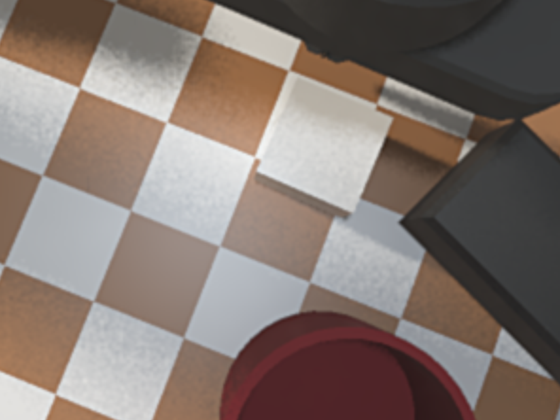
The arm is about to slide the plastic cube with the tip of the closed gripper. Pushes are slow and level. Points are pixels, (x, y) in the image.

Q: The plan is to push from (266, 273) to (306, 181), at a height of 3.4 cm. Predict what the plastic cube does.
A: It slides along with almost no turn.
